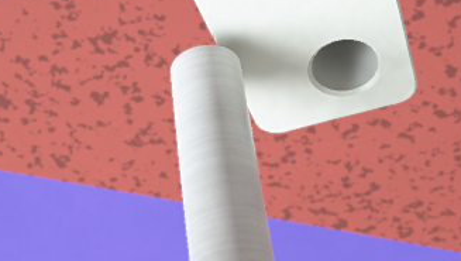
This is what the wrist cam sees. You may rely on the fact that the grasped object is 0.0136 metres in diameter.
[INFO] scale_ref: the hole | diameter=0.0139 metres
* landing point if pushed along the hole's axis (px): (206, 57)
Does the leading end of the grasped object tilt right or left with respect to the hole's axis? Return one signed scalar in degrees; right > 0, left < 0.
-5
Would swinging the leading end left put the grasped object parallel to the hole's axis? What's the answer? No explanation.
no
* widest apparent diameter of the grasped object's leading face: 70 px
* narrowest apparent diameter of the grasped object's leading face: 45 px
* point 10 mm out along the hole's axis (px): (351, 101)
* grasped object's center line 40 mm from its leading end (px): (231, 254)
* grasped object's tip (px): (205, 68)
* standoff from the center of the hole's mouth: 4 mm
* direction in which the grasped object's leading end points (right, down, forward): [-0.16, -0.89, 0.43]
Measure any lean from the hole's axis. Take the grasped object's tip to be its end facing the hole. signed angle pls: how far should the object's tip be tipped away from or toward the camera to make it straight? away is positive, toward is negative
+10°
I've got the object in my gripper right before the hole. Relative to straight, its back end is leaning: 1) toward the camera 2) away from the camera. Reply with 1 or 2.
2
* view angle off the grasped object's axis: 49°
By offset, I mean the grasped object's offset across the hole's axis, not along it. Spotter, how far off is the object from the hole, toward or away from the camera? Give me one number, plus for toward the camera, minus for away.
+6 mm
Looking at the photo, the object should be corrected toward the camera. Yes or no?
No
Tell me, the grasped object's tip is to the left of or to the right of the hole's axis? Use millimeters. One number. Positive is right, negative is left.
-28
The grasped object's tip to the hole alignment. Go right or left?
right
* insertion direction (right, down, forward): [-0.06, -0.81, 0.58]
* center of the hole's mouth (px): (345, 68)
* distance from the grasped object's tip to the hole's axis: 28 mm
